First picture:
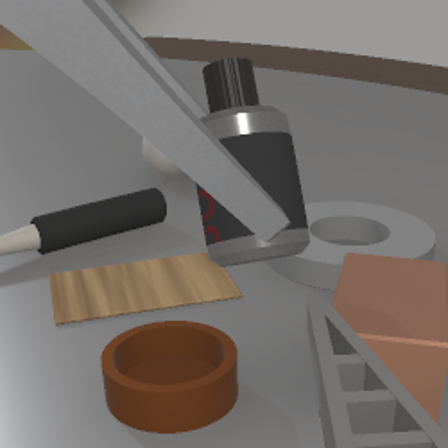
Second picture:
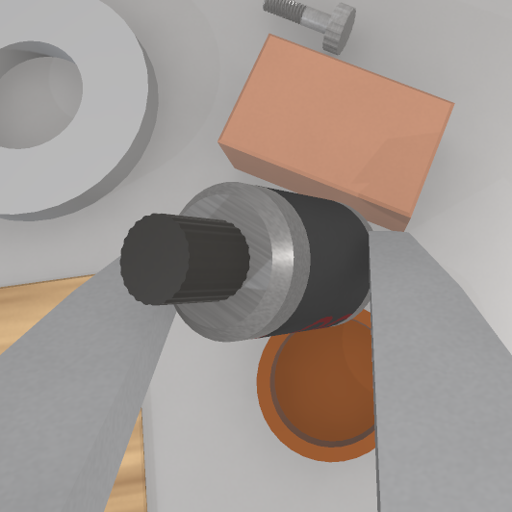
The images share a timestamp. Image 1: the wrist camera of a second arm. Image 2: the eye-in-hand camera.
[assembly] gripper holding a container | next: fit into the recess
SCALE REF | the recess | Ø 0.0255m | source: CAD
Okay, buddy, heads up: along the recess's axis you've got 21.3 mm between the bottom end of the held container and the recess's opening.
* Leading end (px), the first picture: (261, 259)
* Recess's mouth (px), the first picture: (168, 353)
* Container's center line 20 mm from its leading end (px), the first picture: (245, 169)
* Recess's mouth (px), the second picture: (332, 380)
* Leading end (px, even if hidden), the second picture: (329, 262)
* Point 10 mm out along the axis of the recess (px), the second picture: (331, 382)
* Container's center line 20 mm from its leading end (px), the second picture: (265, 261)
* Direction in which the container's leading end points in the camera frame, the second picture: [0.44, 0.13, 0.89]
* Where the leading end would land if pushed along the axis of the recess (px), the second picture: (332, 274)
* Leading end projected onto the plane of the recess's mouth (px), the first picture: (261, 344)
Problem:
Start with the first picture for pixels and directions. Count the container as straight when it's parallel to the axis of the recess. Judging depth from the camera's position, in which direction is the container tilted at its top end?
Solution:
Away from the camera's position
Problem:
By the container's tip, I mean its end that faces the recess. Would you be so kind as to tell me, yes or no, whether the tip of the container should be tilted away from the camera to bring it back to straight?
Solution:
Yes
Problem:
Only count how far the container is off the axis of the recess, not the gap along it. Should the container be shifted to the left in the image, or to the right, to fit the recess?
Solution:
It should be shifted to the left.
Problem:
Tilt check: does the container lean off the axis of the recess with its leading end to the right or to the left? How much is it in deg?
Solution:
Right, 8 degrees
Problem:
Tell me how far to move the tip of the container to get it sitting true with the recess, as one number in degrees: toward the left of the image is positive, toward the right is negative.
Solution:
8°
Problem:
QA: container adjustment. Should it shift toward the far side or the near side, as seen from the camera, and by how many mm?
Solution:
Near side, 2 mm
